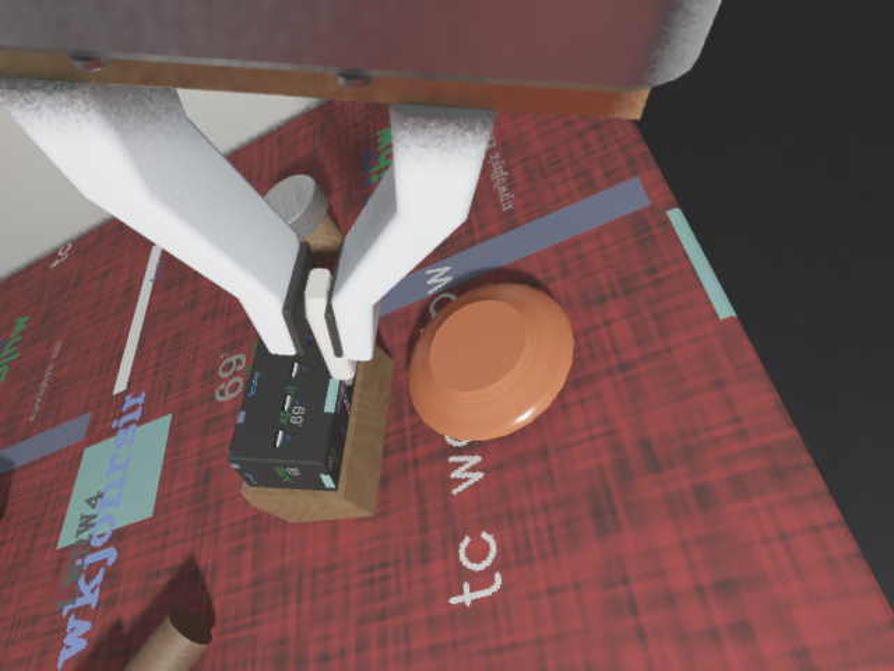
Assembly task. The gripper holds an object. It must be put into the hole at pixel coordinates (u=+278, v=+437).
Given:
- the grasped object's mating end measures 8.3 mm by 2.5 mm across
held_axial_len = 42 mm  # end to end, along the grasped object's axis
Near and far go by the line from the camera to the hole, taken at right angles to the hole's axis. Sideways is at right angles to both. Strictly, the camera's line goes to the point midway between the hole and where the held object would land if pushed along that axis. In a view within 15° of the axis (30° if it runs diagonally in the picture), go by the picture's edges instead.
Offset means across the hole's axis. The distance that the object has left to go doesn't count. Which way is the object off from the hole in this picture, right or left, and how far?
Right, 30 mm
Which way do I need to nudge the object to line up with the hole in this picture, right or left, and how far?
Left, 30 mm
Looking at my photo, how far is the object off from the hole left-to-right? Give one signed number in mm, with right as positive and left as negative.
+30 mm
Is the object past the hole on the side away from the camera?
No
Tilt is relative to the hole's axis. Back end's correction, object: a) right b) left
a
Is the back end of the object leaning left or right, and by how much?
Left, 2°
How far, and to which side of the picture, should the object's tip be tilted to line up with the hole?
2° to the left
